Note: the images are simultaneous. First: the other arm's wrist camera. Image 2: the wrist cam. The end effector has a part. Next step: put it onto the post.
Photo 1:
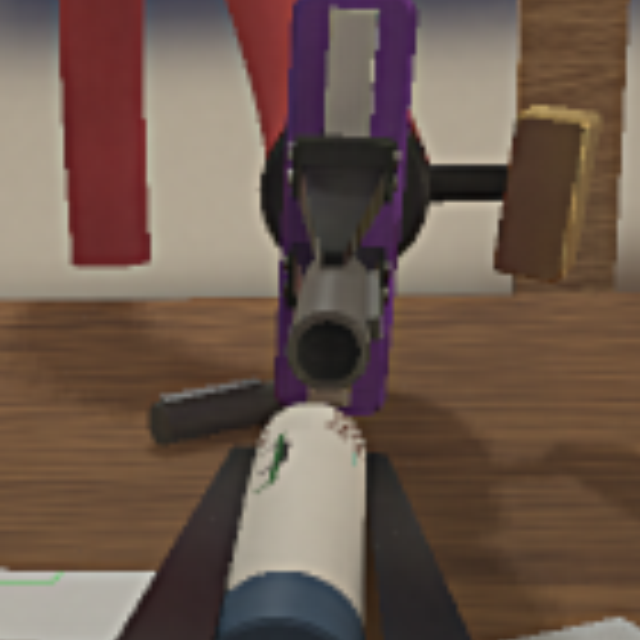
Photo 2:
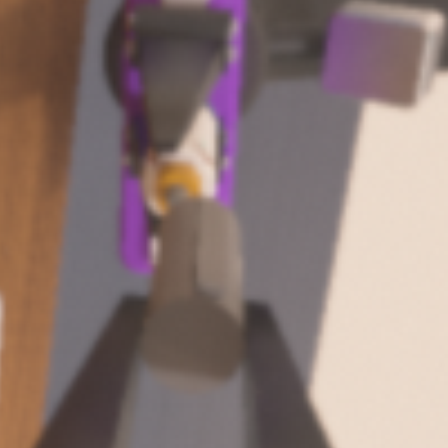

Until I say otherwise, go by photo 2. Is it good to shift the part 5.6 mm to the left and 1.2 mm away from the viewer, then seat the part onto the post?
Yes. It's already straight, so go ahead.
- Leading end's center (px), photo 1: (328, 352)
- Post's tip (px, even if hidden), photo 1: (315, 421)
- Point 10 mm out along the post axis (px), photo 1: (318, 403)
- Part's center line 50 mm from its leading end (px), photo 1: (335, 293)
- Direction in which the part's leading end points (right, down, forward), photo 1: [-0.10, 0.36, -0.93]
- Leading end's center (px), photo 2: (199, 233)
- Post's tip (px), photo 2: (175, 203)
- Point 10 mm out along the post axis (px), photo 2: (173, 216)
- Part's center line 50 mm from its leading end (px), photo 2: (193, 328)
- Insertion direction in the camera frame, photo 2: [0.07, -0.37, 0.93]
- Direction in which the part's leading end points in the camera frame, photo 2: [0.07, -0.37, 0.93]
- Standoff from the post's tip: 24.5 mm
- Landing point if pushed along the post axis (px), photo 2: (201, 200)
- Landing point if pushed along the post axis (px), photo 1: (323, 391)
